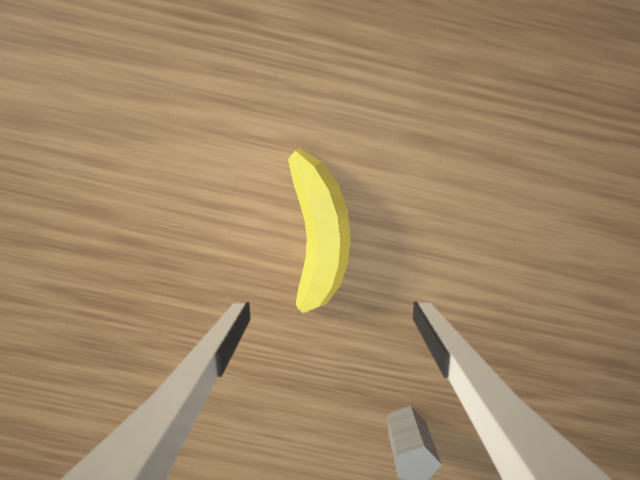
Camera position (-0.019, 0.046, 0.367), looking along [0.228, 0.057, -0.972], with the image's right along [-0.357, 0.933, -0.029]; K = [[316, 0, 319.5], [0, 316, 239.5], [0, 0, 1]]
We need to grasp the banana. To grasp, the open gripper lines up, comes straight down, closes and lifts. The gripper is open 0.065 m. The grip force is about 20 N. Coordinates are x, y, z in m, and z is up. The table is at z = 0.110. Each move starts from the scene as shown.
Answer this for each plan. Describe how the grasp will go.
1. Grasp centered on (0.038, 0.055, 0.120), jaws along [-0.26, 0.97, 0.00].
It's held firmly, and lifts cleanly.
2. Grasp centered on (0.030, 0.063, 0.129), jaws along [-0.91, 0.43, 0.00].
It slips out of the fingers as they lift.
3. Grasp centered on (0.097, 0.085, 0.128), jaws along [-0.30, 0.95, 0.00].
The fingers miss it, and close on air.
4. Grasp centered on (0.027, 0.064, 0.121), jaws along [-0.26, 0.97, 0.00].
It's held firmly, and lifts cleanly.
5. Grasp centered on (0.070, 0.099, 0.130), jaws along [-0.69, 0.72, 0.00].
A finger hits the banana on the way in.
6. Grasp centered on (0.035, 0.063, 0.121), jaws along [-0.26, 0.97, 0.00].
It's held firmly, and lifts cleanly.
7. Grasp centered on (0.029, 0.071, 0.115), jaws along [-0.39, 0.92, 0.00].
It's held firmly, and lifts cleanly.
